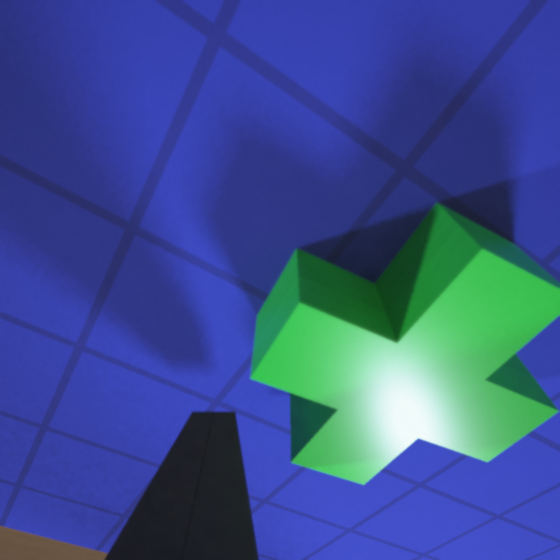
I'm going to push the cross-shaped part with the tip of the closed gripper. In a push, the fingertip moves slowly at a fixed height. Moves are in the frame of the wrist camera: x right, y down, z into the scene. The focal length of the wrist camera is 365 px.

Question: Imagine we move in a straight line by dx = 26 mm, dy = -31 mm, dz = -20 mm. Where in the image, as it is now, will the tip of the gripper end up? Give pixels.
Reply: (306, 333)

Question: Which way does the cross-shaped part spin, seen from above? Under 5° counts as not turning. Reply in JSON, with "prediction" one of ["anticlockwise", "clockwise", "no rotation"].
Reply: {"prediction": "clockwise"}

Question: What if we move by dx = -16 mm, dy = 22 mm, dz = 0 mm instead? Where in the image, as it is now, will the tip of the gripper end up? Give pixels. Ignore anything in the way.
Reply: (166, 498)
